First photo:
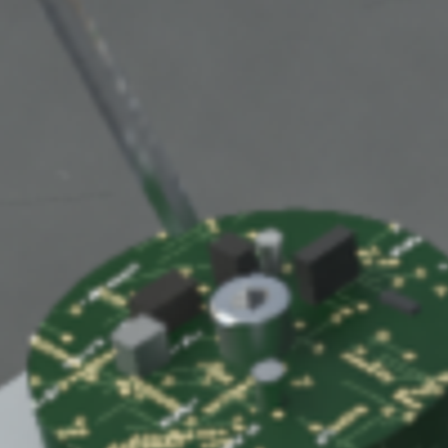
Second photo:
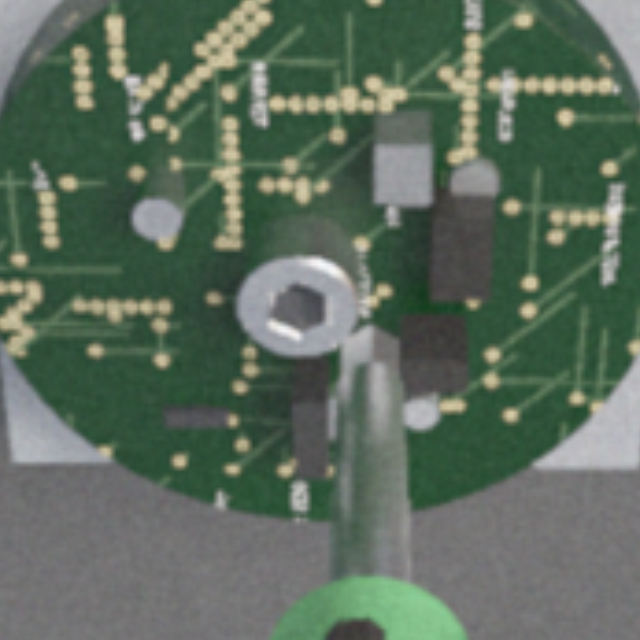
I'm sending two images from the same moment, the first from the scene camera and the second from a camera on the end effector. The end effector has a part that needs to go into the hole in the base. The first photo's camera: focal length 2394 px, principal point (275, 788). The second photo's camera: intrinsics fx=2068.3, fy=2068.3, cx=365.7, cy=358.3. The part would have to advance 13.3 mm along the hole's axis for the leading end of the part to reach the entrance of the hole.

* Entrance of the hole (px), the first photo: (249, 297)
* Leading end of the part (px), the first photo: (181, 222)
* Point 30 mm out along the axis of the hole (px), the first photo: (219, 124)
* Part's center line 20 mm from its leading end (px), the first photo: (129, 127)
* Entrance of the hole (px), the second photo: (298, 310)
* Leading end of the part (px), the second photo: (370, 353)
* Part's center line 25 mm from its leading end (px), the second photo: (370, 461)
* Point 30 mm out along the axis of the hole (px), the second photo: (287, 510)
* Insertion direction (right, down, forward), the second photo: [0.01, -0.61, 0.79]
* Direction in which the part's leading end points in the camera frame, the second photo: [0.01, -0.35, 0.93]
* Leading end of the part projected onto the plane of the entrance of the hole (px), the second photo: (371, 272)
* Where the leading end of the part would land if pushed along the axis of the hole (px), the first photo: (195, 296)
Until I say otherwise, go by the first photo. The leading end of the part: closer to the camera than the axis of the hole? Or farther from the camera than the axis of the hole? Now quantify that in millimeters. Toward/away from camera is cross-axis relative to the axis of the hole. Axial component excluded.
3 mm farther
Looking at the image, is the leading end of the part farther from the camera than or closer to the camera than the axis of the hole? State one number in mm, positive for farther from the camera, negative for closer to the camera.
+3
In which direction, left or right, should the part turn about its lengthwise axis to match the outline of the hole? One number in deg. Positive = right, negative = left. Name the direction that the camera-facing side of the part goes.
0.0
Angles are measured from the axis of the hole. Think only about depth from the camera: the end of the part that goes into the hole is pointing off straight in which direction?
Away from the camera
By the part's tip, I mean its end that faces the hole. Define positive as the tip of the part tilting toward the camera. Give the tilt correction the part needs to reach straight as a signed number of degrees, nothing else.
10.0
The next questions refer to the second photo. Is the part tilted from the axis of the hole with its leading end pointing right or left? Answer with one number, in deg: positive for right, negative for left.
+0.5
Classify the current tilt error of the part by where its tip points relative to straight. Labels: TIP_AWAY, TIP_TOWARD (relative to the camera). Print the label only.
TIP_AWAY
